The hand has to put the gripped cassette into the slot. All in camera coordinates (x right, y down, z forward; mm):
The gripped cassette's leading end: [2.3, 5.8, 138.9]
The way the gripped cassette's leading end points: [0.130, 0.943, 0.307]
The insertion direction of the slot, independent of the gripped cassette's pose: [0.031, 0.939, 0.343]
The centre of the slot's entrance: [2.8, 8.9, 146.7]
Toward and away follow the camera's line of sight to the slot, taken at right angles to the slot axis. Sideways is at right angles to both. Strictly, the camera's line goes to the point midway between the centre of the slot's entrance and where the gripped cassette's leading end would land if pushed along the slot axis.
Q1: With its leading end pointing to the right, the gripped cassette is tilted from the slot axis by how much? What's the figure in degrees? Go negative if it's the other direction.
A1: 6

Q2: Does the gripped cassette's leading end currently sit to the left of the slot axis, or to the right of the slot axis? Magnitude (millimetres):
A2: 0.3 mm left

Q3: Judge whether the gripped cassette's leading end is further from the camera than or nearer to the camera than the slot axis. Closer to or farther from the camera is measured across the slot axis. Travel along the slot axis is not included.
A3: nearer

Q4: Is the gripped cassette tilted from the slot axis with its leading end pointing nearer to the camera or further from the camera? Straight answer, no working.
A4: nearer
